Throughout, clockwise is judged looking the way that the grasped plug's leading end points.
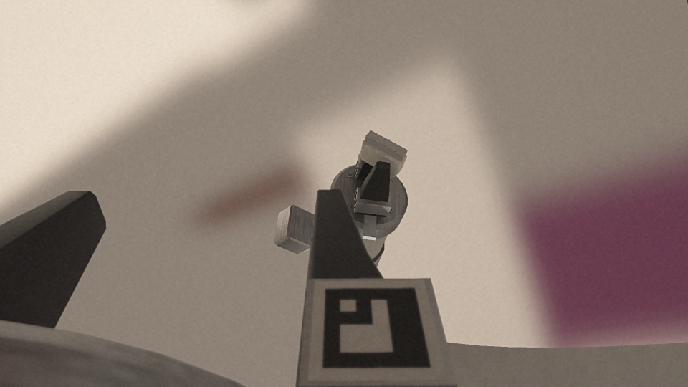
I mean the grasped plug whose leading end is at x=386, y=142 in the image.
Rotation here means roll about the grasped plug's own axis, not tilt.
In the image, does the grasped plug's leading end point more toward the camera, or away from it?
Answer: toward
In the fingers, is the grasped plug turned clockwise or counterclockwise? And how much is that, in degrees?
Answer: counterclockwise, 29 degrees
